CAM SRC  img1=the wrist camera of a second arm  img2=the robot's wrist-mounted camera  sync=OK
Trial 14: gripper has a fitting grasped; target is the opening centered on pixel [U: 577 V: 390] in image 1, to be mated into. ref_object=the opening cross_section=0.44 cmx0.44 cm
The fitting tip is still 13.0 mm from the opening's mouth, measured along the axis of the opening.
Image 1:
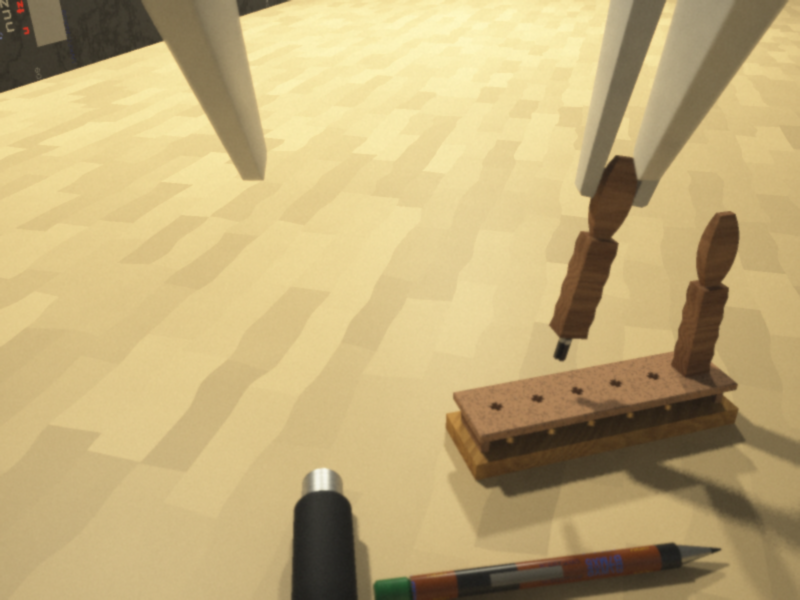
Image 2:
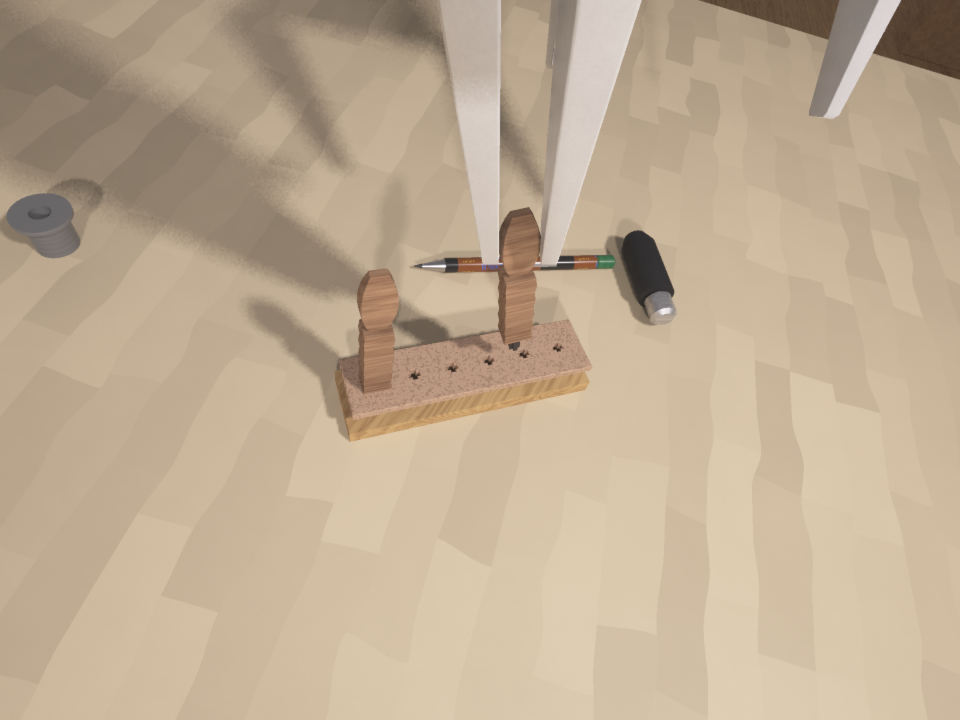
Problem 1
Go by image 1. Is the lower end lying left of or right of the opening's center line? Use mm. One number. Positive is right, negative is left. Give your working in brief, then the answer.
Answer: Lower end at (559, 358), opening at (577, 390)
Gap along the axis ≈ 13.0 mm
Pushed straight in, it lands at (555, 388)
Its miss has a component of 22.2 px left
Scale that way ≈ 2.85 px/mm
Offset = 22.2 / 2.85 = 7.8 mm
Answer: -7.8

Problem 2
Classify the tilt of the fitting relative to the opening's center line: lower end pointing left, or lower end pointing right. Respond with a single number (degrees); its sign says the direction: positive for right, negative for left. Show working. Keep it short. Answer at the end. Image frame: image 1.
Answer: Lower end at (559, 358)
50 mm back along its center line: (602, 227)
If it were straight, that would be at (575, 228)
The difference has a component of 26.8 px right
At about 3.19 px/mm, that's 26.8 / 3.19 = 8.4 mm
Its top leans asin(8.4 / 50) = 10° that way, so its lower end points left
Answer: -10

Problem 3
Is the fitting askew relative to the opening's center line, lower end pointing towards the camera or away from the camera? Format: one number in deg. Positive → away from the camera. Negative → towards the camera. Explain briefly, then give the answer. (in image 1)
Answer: If it were straight, the fitting would be seen about 57° from end-on
It's seen about 64° from end-on
Its top leans 64 - 57 = 7° away from the camera, so its lower end points towards the camera
Answer: -7
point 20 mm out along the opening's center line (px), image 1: (584, 343)
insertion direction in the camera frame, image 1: [0.00, 0.87, 0.49]
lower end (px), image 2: (513, 346)
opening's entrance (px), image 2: (488, 360)
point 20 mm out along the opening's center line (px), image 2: (498, 331)
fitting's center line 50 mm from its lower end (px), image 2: (518, 265)
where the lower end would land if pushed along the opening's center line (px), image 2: (507, 364)
